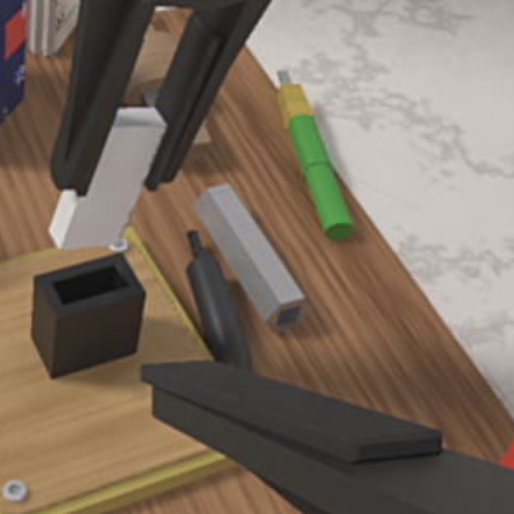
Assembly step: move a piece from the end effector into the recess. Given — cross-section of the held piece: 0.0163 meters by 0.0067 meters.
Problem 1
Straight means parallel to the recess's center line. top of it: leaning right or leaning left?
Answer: right
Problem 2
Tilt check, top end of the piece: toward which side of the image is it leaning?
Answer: Right
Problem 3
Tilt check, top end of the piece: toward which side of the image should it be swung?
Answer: Left
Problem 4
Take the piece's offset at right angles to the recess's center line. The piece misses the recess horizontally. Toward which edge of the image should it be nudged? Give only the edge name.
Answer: right
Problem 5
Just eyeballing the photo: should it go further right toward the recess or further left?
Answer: It should go further right.
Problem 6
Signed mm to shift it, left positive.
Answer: -2.6 mm
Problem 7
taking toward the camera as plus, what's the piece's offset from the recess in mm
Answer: -3.1 mm
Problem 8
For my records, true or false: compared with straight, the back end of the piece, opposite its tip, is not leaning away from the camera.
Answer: False
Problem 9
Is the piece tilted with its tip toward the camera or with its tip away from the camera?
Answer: It's tilted 6° with its tip toward the camera.
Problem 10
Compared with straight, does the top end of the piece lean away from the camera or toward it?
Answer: away
